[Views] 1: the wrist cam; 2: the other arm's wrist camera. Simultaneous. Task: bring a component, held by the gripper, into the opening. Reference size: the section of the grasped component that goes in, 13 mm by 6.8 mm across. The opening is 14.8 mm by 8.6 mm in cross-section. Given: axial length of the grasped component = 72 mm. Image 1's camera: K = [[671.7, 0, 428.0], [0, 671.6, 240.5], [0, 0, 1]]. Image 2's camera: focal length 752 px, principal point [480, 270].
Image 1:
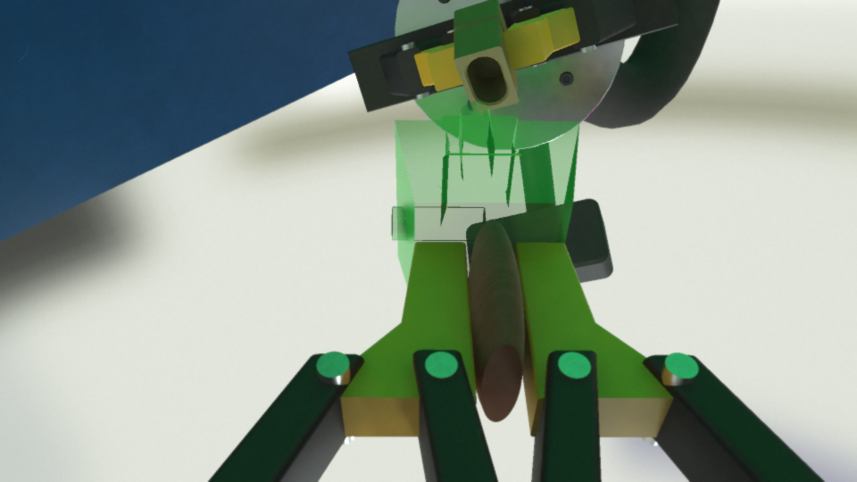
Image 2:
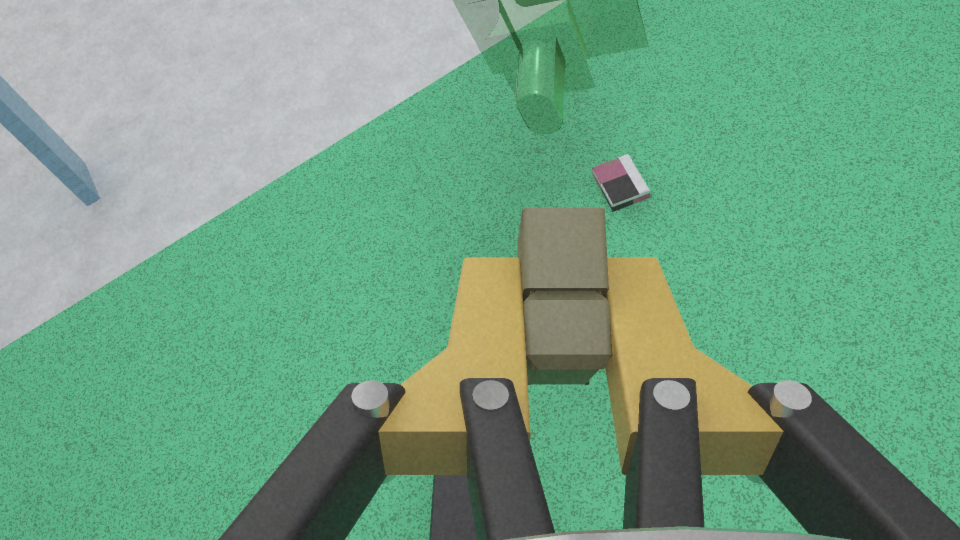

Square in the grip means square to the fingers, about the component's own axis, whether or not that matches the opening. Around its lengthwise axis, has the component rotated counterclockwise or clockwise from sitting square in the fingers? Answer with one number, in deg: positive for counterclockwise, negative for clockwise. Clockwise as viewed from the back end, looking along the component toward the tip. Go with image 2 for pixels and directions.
0

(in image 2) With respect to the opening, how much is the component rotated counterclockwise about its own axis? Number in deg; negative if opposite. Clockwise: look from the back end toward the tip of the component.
-21

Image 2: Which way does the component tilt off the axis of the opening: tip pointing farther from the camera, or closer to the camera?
Closer

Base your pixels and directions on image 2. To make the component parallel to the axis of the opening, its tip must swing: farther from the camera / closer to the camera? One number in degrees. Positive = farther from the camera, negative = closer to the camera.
7

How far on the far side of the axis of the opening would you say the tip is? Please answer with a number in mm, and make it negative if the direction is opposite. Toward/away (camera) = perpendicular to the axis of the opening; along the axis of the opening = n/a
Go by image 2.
6.9

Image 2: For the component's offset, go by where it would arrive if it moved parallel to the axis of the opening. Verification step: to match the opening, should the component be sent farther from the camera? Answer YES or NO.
NO

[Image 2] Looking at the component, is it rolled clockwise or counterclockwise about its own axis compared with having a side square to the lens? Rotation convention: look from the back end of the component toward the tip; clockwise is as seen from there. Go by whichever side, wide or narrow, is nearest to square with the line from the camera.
Clockwise

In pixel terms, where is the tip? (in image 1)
[473, 125]

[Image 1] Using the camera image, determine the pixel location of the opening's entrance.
[487, 81]

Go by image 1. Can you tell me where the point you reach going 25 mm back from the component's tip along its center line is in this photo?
[480, 192]

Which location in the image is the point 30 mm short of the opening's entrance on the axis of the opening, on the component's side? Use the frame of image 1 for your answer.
[491, 161]

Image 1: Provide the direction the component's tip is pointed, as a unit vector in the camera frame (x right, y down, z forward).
[-0.01, -0.67, 0.74]

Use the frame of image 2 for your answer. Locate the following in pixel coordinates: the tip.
[539, 115]

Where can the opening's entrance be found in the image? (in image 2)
[557, 228]

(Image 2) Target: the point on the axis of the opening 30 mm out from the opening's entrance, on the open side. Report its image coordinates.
[552, 65]

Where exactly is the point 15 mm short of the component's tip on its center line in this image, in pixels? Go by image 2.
[543, 48]

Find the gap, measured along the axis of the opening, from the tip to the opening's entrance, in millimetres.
24.3

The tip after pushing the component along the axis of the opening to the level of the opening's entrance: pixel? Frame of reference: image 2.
[542, 243]

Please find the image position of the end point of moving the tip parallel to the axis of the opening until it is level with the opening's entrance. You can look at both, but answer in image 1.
[472, 61]

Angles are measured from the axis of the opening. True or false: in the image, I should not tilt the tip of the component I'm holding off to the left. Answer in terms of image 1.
True

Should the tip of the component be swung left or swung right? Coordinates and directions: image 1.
It should be swung right.

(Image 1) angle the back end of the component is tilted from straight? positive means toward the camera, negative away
+8°

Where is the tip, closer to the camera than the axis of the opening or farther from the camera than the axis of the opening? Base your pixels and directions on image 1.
Closer

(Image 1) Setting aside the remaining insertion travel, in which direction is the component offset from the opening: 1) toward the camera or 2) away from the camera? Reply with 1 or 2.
1
